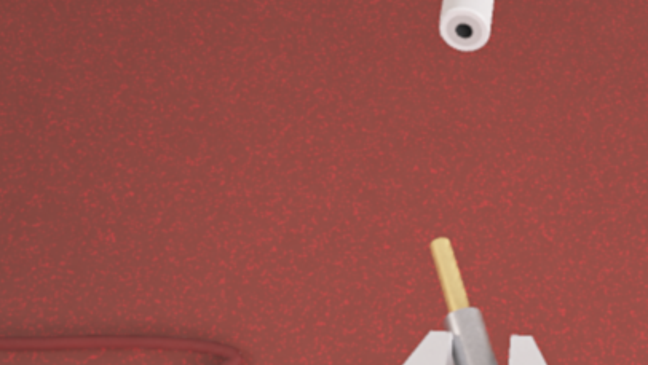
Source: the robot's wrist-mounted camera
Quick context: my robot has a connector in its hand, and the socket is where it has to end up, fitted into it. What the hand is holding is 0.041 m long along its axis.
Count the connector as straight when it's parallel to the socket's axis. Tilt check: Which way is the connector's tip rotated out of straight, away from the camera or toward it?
The tip is rotated 6° away from the camera.

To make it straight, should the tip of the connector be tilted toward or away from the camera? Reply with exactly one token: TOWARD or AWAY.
TOWARD

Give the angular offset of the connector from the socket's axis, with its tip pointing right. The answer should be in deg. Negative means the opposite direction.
-19

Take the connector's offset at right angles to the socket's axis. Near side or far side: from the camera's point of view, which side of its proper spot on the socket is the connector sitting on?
Far side

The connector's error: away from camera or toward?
Away from the camera.

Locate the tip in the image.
(439, 242)

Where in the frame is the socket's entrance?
(464, 30)

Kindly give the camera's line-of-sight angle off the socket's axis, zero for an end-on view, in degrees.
39 degrees

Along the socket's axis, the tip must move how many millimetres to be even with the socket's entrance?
56.2 mm

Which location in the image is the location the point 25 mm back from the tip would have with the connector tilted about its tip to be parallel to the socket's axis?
(423, 359)

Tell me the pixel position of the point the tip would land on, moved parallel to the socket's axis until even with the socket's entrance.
(465, 45)

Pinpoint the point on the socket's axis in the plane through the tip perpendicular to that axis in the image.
(436, 231)

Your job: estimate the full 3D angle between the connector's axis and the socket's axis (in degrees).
20 degrees
